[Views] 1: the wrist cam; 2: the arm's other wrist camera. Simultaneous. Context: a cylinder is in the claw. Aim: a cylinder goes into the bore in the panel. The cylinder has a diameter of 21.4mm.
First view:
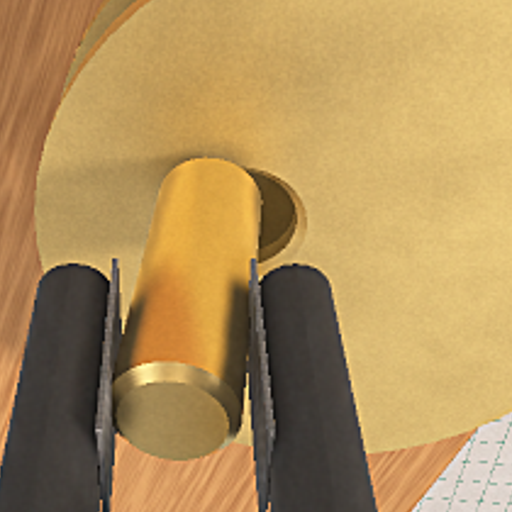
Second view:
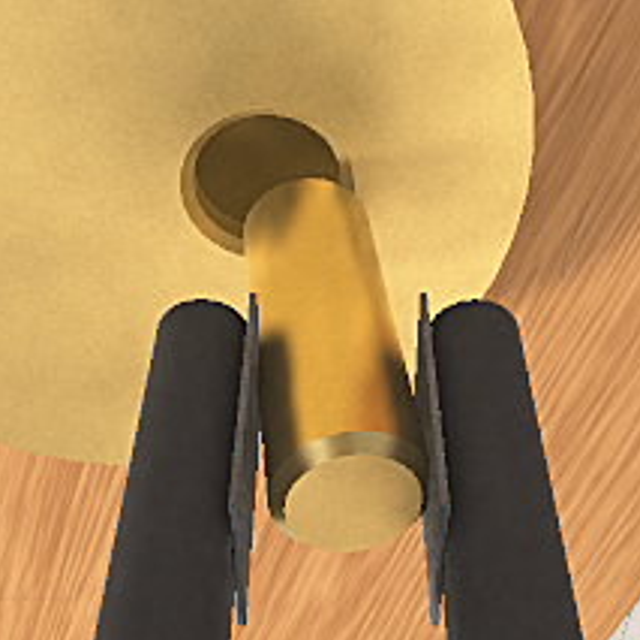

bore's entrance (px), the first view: (239, 225)
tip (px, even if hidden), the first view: (210, 197)
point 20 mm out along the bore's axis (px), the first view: (239, 283)
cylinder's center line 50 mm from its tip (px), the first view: (182, 361)
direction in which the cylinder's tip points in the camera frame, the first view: [0.11, -0.59, 0.80]
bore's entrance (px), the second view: (267, 187)
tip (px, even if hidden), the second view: (305, 227)
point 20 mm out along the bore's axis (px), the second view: (266, 256)
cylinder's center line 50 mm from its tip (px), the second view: (340, 430)
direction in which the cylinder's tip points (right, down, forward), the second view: [-0.12, -0.59, 0.80]
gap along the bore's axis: 0.8 mm
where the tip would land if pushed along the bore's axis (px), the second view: (305, 224)
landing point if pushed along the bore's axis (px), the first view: (210, 195)
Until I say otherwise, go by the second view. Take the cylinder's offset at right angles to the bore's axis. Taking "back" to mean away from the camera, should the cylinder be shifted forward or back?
forward
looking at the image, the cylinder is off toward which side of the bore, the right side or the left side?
the right side
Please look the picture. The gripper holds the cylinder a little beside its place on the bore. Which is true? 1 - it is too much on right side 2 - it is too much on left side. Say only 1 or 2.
1
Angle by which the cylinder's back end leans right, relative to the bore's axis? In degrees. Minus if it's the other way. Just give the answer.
4.2
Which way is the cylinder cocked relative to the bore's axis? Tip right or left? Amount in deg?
left, 4.2°
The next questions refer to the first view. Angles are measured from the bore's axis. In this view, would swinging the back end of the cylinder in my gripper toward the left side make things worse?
Yes
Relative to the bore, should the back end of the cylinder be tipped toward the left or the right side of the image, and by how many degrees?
Toward the right side, 4.2 degrees
